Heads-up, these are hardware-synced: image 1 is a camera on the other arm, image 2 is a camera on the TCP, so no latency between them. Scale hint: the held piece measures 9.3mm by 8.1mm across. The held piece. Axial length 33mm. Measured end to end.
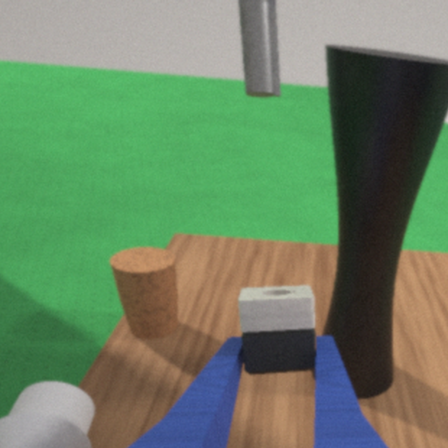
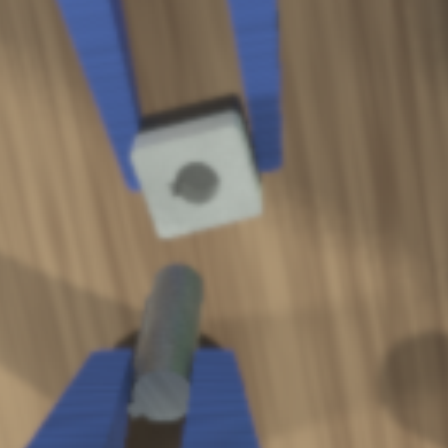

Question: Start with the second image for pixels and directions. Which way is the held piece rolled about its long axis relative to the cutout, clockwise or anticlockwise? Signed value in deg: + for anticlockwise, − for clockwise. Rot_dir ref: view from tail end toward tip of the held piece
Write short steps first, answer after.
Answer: Across its tip, its midline runs from (153, 299) to (203, 273)
Matched to the cutout, that would run from (150, 293) to (206, 279)
So it's rolled about 14° anticlockwise
So: 14

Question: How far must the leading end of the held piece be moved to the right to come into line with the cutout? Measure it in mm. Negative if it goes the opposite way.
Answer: 0.9

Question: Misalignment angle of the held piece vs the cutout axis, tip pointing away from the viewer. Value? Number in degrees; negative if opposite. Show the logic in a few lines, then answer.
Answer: If it were straight, the held piece would be seen about 26° from end-on
It's seen about 26° from end-on
Its tail end leans 26 - 26 = 0°
So: 0

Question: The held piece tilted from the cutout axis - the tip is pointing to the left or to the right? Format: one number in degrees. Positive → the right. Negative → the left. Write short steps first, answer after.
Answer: Tip at (178, 286)
30 mm back along its center line: (164, 382)
If it were straight, that would be at (164, 382)
The difference has a component of 0.0 px to the left
At about 7.41 px/mm, that's 0.0 / 7.41 = 0.0 mm
Its tail end leans asin(0.0 / 30) = 0° that way
So: 0

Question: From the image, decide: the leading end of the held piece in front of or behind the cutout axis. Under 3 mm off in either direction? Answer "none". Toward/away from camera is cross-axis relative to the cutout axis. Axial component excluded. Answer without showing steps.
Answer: In front

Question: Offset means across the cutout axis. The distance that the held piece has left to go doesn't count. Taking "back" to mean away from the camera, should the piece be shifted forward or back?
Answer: back

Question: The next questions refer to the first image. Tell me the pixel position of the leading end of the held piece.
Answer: (260, 94)

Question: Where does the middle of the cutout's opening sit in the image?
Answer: (276, 292)

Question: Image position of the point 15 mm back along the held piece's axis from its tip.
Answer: (256, 30)

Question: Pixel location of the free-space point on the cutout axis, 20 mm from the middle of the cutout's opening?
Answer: (272, 227)

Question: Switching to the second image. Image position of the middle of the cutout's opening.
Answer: (197, 183)

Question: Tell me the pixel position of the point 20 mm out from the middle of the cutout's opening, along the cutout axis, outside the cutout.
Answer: (192, 222)

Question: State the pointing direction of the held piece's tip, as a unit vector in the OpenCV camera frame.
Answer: [-0.09, -0.51, 0.85]

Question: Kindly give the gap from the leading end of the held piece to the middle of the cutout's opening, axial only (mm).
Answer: 55.2

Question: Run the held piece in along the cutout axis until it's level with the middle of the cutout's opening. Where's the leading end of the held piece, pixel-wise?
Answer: (195, 165)

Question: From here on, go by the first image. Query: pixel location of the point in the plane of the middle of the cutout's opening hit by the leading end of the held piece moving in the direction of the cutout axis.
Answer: (274, 295)
